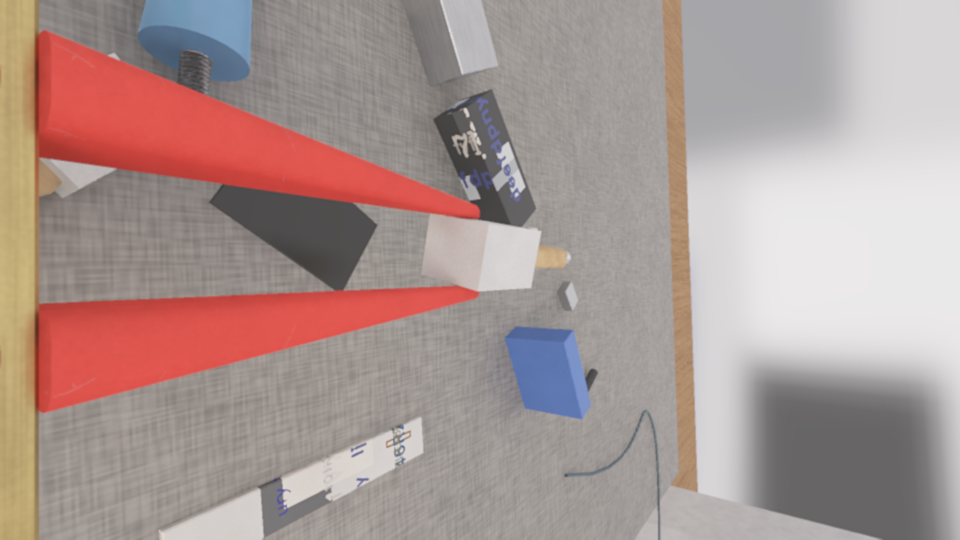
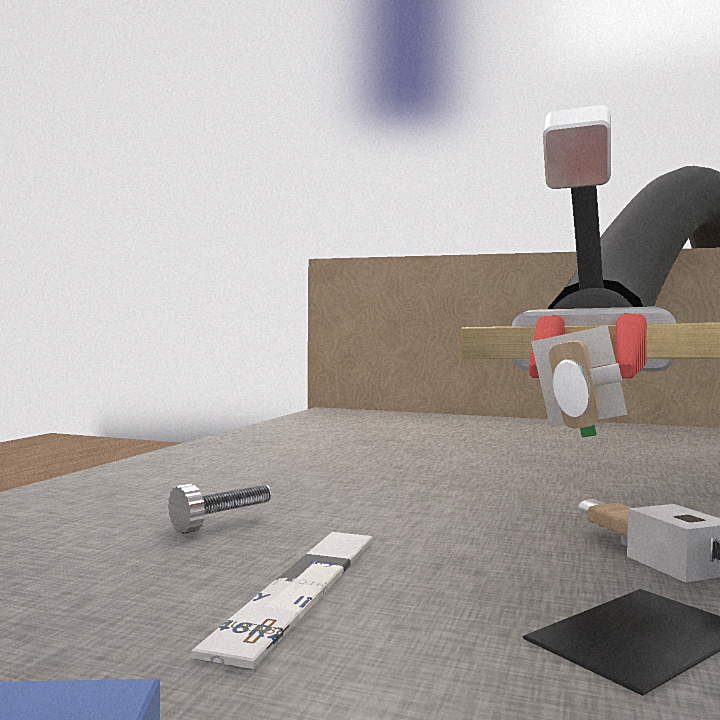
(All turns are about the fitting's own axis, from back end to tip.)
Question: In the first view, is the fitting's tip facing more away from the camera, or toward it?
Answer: away
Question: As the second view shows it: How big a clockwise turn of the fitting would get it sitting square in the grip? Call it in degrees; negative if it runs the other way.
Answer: 12
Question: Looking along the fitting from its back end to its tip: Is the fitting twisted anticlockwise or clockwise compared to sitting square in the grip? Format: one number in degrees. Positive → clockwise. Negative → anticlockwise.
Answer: 12
